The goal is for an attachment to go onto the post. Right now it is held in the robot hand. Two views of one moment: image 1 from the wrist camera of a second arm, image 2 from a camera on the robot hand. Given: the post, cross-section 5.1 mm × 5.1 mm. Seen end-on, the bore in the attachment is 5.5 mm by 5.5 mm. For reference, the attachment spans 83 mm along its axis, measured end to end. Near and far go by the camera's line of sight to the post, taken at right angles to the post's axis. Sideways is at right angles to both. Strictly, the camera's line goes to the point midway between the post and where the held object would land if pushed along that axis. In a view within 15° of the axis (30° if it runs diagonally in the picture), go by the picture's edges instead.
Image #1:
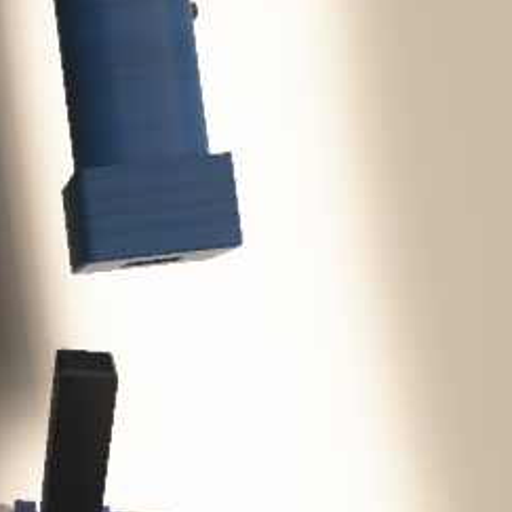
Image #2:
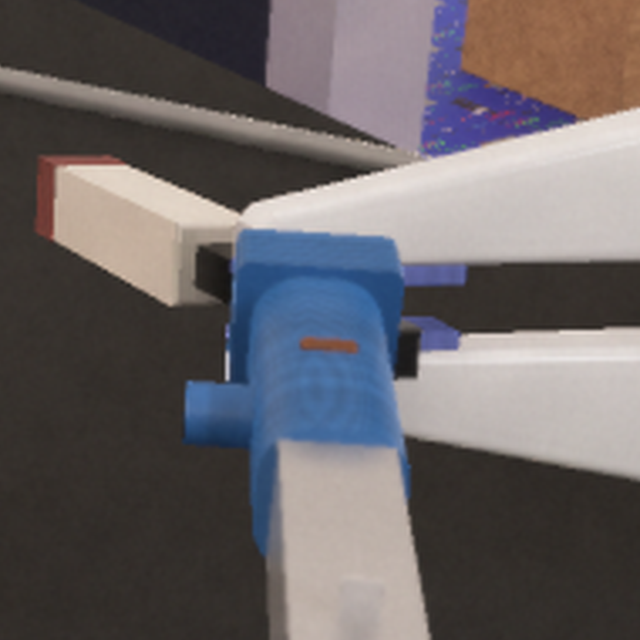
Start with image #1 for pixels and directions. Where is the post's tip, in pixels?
(87,360)

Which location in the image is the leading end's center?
(152,261)

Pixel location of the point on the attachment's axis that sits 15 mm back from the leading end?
(133,108)

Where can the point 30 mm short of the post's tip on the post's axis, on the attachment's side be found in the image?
(126,13)

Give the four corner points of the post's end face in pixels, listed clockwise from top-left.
(56,346), (113,350), (119,374), (60,370)

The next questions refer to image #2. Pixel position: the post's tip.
(399,355)

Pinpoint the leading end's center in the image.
(310,304)

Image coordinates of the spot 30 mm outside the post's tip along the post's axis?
(583,447)

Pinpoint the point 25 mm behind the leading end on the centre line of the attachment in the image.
(322,426)

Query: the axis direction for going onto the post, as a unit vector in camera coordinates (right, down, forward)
[-0.34, -0.26, 0.90]

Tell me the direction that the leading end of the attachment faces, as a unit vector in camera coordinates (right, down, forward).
[0.09, -0.42, 0.90]

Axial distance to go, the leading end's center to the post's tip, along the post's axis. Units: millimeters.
5.0 mm

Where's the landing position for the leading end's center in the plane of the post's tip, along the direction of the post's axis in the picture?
(285,292)

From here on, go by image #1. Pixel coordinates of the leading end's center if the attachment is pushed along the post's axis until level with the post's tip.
(146,309)

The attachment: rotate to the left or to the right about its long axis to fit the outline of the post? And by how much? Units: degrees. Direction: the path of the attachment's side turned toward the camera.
2 degrees left

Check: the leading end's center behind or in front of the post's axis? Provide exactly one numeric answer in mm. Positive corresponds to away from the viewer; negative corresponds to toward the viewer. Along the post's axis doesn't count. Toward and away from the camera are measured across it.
+13.9

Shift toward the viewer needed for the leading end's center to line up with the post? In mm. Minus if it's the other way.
+13.9

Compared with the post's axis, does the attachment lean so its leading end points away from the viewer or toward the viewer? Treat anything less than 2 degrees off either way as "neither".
Toward

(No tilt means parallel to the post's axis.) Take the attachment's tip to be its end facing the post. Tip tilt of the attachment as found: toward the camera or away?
As found, the tip is tilted 23° toward the camera.

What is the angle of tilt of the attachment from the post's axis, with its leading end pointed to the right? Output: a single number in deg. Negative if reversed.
+14

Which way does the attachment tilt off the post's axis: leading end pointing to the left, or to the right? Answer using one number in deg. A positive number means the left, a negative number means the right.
-14

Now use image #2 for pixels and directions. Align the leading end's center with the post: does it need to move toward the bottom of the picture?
Yes

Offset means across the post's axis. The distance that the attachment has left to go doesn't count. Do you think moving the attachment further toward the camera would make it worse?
Yes
